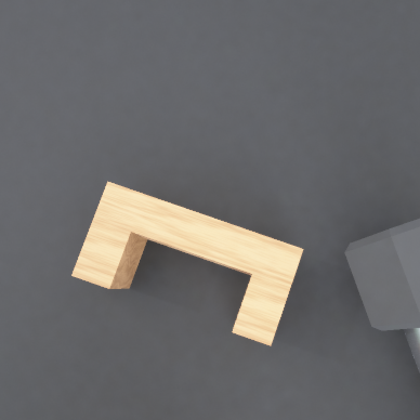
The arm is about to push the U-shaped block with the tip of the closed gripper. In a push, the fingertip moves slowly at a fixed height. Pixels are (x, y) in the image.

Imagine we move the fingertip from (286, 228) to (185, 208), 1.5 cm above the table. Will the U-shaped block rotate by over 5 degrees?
No
